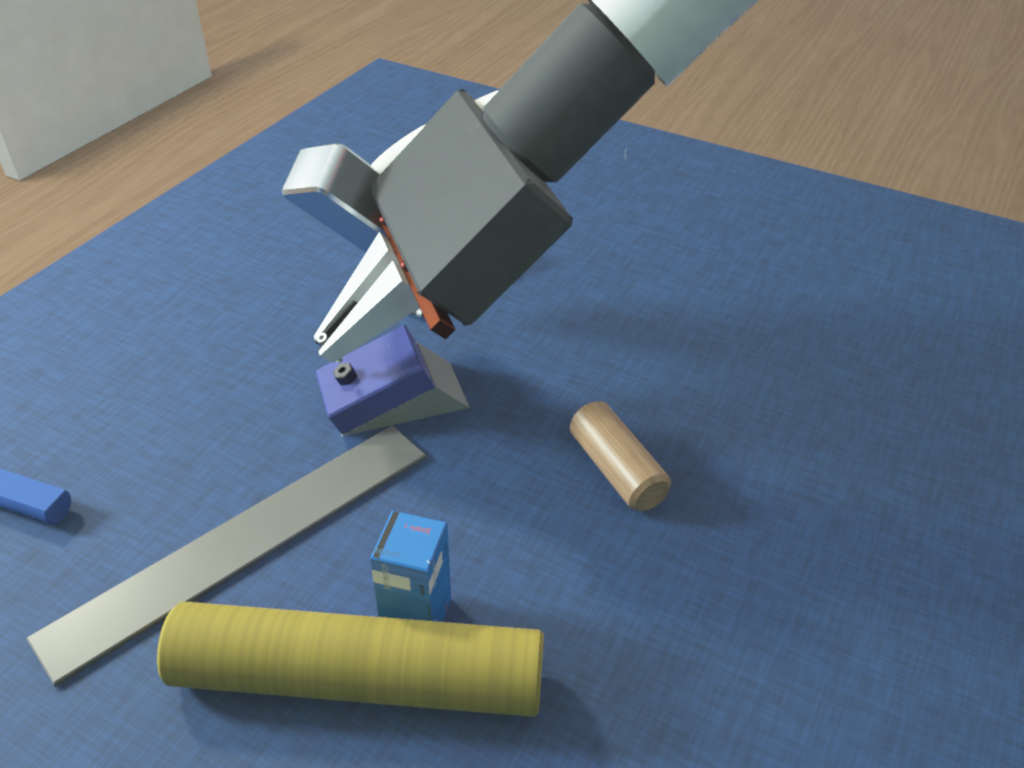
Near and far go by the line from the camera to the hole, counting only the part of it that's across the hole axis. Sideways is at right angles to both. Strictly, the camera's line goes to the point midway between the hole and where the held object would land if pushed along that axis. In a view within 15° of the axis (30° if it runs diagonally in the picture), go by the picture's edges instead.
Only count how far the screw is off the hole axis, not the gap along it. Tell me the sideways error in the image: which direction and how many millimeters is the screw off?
Right, 1.7 mm
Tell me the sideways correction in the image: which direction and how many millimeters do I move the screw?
Left, 1.7 mm
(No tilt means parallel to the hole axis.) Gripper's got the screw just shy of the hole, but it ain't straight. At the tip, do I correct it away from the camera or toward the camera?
Toward
